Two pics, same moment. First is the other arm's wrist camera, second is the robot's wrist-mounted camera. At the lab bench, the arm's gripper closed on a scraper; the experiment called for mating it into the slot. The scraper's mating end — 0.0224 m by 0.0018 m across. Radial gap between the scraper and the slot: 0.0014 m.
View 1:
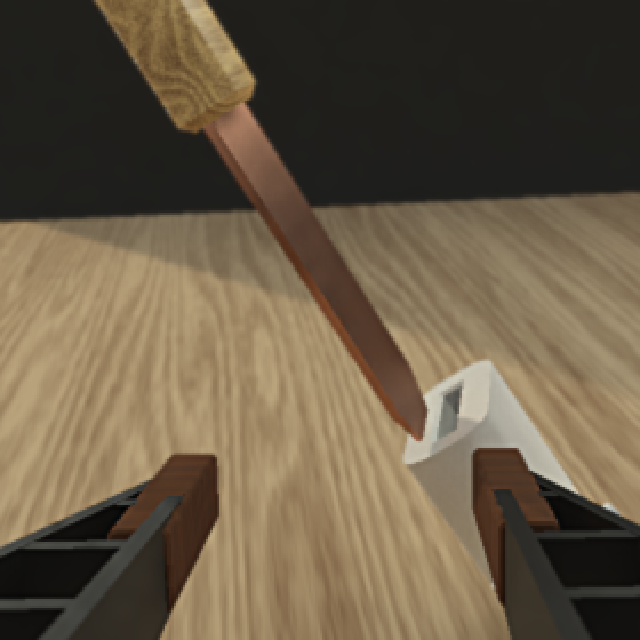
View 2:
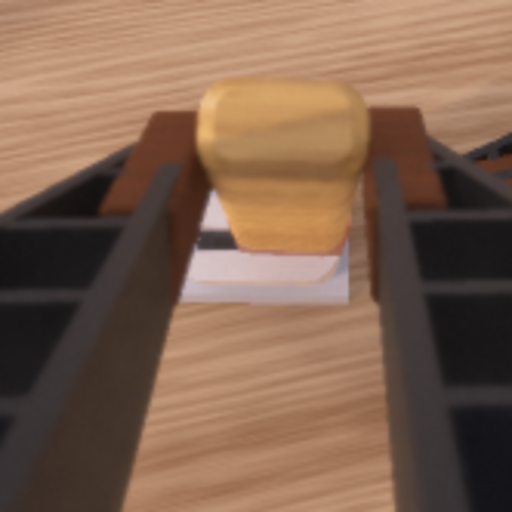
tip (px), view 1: (423, 425)
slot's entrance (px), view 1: (447, 410)
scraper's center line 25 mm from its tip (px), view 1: (353, 316)
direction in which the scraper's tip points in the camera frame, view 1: [0.52, 0.81, 0.27]
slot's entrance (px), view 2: (253, 240)
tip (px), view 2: (291, 253)
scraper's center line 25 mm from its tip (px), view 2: (290, 242)
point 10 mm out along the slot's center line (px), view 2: (250, 237)
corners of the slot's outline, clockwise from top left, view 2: (198, 229), (308, 230), (308, 251), (197, 249)
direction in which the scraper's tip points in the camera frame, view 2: [-0.04, 0.27, 0.96]
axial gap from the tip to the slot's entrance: 2.5 mm
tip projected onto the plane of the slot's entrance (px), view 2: (291, 254)
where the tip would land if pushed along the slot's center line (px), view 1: (430, 435)
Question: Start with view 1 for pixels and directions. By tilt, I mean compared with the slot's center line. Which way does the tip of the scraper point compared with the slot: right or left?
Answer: Left
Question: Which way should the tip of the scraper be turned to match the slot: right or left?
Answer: Right
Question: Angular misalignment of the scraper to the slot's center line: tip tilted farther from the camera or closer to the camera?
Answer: farther
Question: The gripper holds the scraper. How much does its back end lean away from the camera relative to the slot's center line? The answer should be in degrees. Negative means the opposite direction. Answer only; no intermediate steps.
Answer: -2.6
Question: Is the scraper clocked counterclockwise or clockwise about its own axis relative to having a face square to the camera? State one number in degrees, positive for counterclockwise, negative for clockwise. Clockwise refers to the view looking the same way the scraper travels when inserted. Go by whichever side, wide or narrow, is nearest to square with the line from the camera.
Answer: -17.1
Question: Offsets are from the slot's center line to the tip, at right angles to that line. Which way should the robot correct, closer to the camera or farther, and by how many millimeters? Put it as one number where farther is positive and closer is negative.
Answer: +7.7 mm
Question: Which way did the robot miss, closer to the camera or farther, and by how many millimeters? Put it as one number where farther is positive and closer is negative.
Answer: -7.7 mm
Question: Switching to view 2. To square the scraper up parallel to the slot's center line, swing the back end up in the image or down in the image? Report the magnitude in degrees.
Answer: 2.8° down
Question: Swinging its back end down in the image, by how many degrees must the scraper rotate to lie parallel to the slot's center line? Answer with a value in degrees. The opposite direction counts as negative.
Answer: 2.8
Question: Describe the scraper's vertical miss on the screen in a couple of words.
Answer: Too far down
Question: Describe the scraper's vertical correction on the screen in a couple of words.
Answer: Move it up
